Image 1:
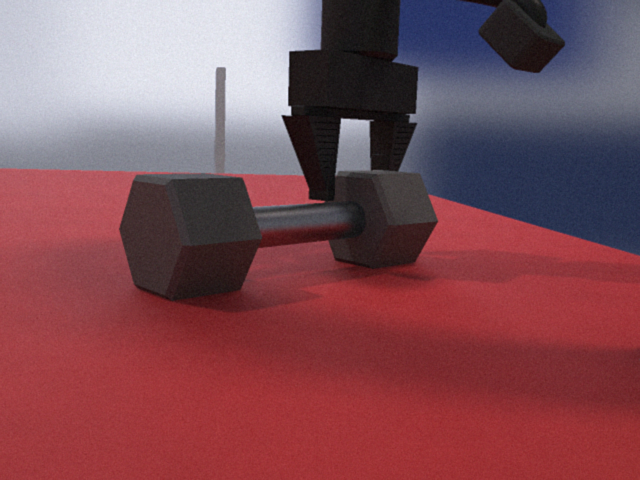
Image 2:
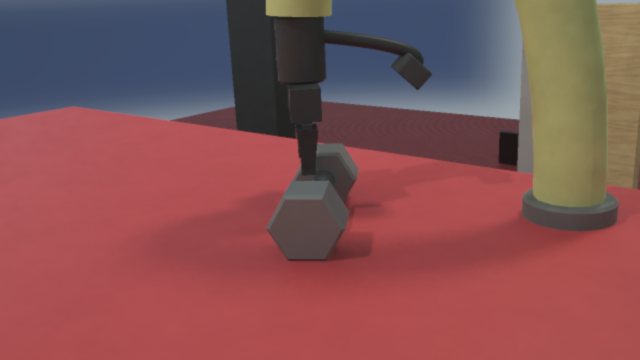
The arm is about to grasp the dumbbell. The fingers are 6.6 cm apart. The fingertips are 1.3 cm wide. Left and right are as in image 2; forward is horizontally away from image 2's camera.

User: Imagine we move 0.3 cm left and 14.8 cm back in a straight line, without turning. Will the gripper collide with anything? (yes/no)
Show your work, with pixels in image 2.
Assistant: Path of the gripper's tip: (306, 165) to (300, 208)
Height above the table: 4.3 cm to 4.3 cm
After 0.7 cm, a finger hits the dumbbell at (307, 158).
Answer: yes
